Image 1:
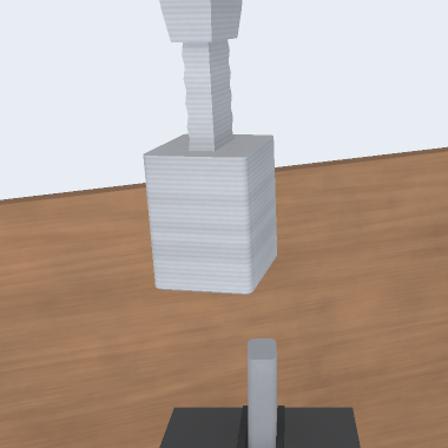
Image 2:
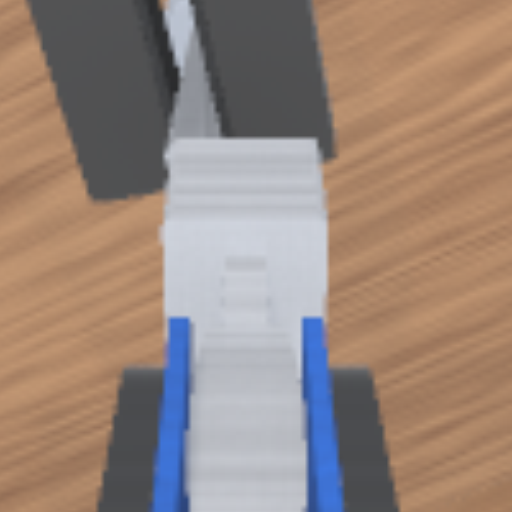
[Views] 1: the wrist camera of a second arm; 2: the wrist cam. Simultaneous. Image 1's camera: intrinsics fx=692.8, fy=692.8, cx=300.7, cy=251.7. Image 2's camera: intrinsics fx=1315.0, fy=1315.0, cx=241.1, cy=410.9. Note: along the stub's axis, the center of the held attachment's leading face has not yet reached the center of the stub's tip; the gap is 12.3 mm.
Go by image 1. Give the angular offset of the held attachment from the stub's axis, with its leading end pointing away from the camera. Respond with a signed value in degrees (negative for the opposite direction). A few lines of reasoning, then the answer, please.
Leading end at (219, 271)
30 mm back along its center line: (207, 58)
If it were straight, that would be at (214, 58)
The difference has a component of 0.1 px nearer to the camera
At about 0.54 px/mm, that's 0.1 / 0.54 = 0.2 mm
Its tail end leans asin(0.2 / 30) = 0° that way
Answer: 0

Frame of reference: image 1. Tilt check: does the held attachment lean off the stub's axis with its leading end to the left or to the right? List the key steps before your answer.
Leading end at (219, 271)
30 mm back along its center line: (207, 58)
If it were straight, that would be at (214, 58)
The difference has a component of 7.7 px to the left
At about 7.64 px/mm, that's 7.7 / 7.64 = 1.0 mm
Its tail end leans asin(1.0 / 30) = 2° that way, so its leading end points to the right
Answer: right

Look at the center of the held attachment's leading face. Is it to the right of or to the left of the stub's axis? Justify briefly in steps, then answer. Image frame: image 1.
Leading end at (219, 271), stub at (262, 348)
Gap along the axis ≈ 12.3 mm
Pushed straight on, it lands at (221, 347)
Its miss has a component of 40.2 px to the left
Scale that way ≈ 6.62 px/mm
Offset = 40.2 / 6.62 = 6.1 mm
Answer: left

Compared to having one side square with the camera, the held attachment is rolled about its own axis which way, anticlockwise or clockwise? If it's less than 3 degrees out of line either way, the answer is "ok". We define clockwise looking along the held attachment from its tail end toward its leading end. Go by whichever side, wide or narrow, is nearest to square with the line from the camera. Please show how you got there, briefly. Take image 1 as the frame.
Across its leading end, its midline runs from (174, 268) to (266, 273)
Square to the camera, that would run from (171, 274) to (267, 268)
So it's rolled about 18° clockwise
Answer: clockwise

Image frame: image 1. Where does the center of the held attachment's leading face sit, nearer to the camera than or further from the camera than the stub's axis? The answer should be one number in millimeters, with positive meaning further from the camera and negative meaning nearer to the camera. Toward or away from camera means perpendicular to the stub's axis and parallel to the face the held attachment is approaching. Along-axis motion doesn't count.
+0.9

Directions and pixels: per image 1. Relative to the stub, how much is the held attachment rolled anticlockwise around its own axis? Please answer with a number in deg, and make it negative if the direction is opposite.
-15
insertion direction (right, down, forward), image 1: [-0.02, 0.95, 0.33]
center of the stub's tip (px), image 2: (191, 173)
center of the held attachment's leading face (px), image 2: (244, 216)
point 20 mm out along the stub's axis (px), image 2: (177, 258)
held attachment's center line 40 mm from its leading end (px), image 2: (246, 444)
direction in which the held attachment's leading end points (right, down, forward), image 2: [0.00, -0.54, 0.84]
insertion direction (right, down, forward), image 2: [0.03, -0.55, 0.84]
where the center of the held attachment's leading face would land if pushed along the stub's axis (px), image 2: (248, 167)
